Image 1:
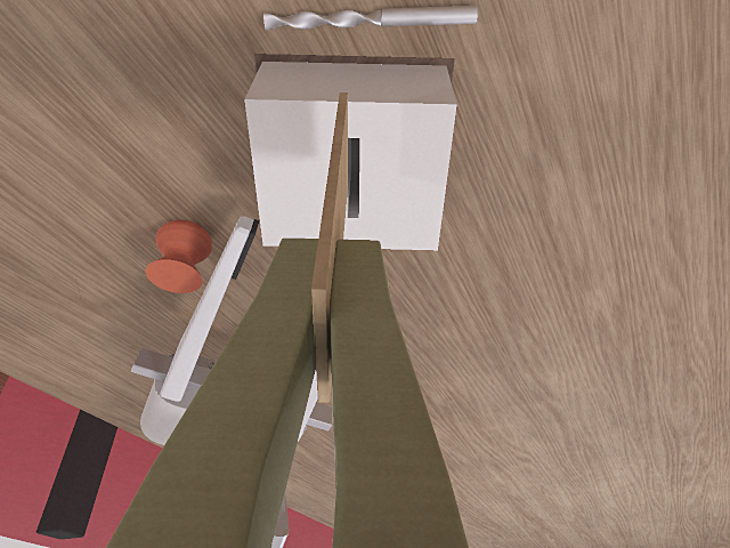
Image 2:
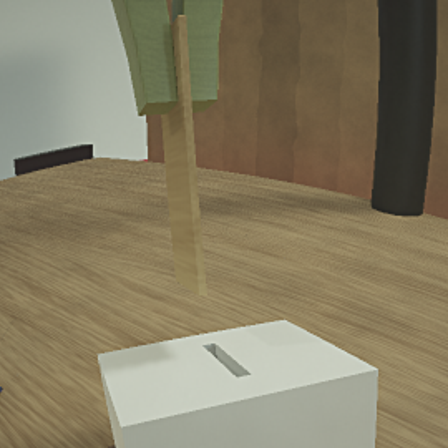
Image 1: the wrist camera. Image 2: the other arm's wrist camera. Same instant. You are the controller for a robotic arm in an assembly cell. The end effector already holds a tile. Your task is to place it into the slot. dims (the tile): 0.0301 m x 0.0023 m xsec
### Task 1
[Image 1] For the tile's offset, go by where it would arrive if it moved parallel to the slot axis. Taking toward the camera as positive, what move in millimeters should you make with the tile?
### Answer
-23.2 mm
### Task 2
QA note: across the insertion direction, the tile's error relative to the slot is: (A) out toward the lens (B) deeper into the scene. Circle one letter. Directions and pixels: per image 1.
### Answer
A
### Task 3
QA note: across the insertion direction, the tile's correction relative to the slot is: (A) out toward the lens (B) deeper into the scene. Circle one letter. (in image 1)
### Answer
B
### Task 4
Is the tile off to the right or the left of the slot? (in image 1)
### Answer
It's off to the left.
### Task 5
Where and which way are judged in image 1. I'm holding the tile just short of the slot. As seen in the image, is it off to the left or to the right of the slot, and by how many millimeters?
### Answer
To the left, 4.1 mm
